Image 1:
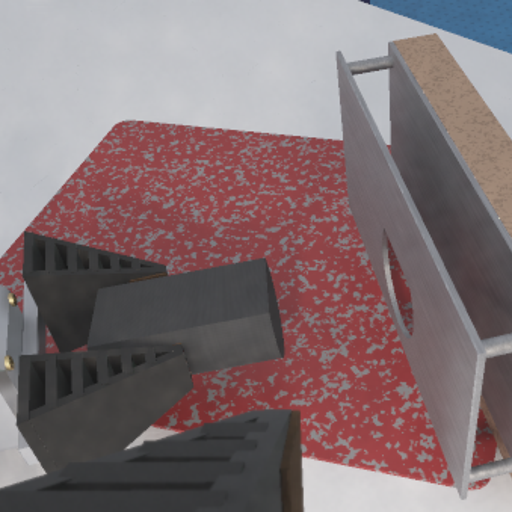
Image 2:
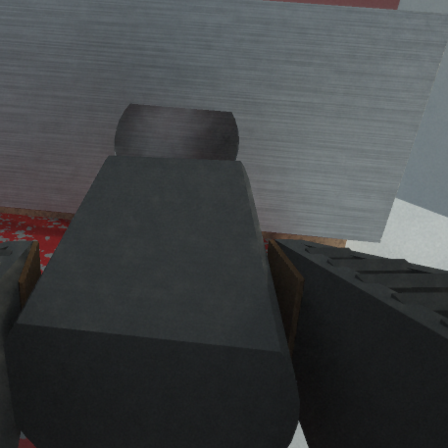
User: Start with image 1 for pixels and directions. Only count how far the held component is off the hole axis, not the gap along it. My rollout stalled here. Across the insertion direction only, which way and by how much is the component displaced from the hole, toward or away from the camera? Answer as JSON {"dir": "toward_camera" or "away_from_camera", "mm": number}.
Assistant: {"dir": "away_from_camera", "mm": 3.1}

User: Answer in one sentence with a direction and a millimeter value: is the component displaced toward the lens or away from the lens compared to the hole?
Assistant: It is displaced 3.1 mm away from the lens.

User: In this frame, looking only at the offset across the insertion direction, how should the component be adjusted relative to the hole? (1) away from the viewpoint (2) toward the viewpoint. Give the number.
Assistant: 2

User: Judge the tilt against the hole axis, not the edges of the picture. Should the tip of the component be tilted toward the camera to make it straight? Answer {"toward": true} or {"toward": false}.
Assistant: {"toward": false}

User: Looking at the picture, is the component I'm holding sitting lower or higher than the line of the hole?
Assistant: higher
